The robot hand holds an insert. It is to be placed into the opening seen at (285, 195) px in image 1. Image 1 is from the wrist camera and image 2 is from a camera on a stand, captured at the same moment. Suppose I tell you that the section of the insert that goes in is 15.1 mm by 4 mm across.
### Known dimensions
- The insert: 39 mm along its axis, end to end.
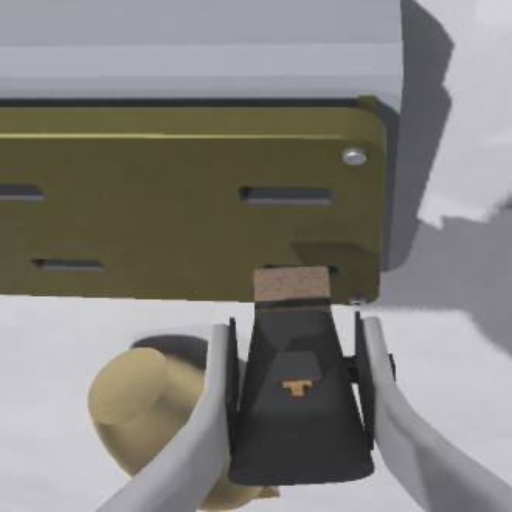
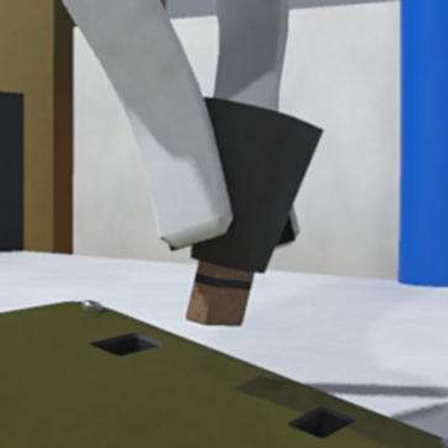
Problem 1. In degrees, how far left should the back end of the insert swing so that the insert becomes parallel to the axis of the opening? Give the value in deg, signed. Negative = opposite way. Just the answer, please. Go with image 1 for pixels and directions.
6
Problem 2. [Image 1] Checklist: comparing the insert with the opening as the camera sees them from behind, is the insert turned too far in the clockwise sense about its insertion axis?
Yes
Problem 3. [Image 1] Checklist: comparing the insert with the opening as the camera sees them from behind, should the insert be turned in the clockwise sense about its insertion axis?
No
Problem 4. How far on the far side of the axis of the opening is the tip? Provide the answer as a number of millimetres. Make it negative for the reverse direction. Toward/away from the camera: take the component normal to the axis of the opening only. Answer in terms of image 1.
15.6
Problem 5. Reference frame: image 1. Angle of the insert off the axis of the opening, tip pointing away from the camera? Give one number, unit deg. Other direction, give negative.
5
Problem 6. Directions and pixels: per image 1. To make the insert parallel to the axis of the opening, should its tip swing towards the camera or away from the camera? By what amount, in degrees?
Towards, 5°
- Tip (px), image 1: (290, 271)
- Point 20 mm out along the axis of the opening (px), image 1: (279, 295)
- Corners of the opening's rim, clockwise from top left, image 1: (240, 188), (328, 189), (330, 202), (244, 201)
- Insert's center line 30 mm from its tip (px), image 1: (298, 422)
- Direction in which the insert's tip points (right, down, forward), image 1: [-0.04, -0.81, 0.59]
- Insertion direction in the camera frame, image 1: [0.06, -0.86, 0.51]
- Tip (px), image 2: (214, 323)
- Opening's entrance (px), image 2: (127, 344)
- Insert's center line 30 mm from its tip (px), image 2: (252, 161)
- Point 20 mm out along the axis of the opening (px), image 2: (153, 242)
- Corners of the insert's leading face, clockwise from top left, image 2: (186, 320), (222, 321), (240, 326), (204, 325)
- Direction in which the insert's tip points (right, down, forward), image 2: [-0.23, 0.97, 0.08]
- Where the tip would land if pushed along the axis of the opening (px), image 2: (200, 372)
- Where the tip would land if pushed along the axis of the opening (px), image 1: (293, 228)
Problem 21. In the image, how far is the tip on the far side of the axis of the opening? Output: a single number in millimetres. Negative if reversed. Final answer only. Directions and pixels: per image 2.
-6.4
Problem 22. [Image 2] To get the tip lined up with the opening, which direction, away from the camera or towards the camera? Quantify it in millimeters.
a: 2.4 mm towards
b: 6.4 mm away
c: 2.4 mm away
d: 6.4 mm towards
b
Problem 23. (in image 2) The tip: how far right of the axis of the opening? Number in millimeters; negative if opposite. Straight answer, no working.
14.4
